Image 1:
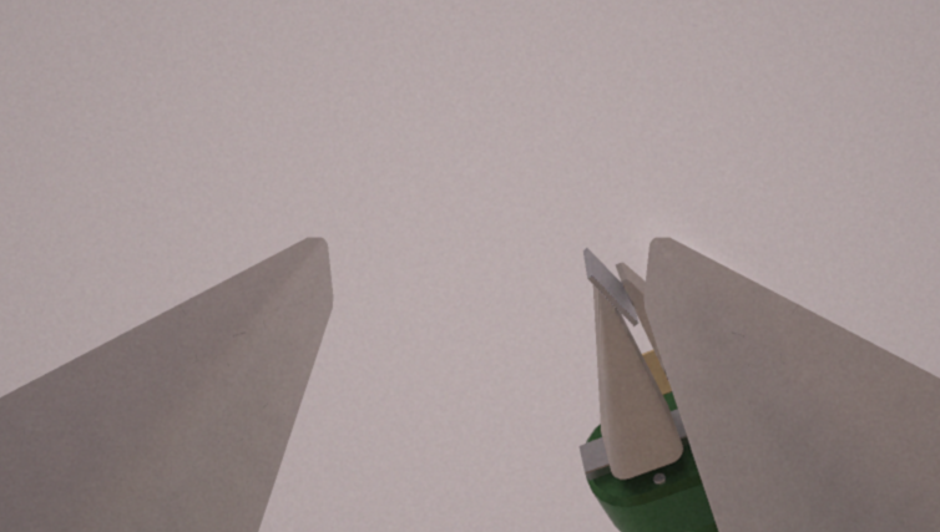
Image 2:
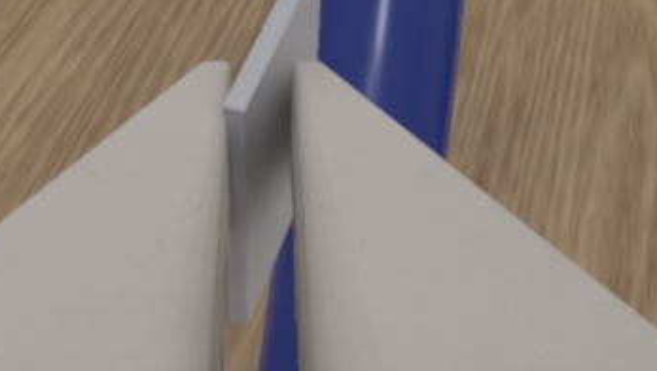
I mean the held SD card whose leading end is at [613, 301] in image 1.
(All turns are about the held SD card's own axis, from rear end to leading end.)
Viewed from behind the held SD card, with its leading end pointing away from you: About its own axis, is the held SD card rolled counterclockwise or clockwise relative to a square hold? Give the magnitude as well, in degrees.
Clockwise, 18 deg

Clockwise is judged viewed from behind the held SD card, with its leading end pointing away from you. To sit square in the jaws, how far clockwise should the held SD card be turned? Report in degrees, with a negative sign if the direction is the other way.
-18

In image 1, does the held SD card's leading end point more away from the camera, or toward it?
Toward
